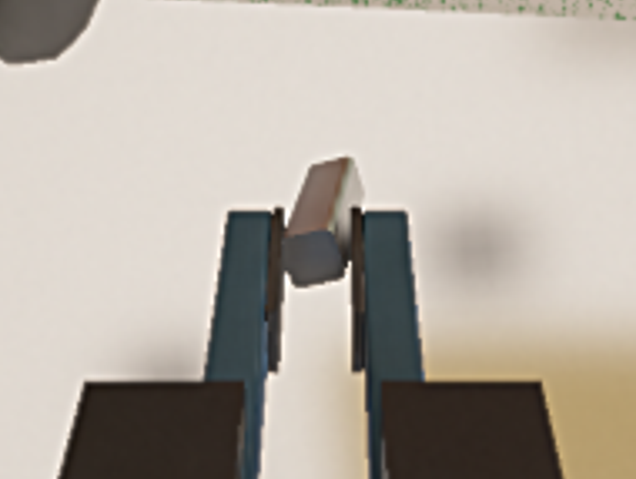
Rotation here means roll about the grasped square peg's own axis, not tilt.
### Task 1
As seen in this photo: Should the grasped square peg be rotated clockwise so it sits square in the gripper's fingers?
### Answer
Yes
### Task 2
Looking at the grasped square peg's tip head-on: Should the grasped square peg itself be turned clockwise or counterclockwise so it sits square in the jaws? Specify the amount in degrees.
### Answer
17.6 degrees counterclockwise
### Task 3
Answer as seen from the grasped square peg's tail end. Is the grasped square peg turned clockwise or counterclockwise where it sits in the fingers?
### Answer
Counterclockwise
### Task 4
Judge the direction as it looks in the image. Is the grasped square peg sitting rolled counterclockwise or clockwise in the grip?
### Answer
Counterclockwise
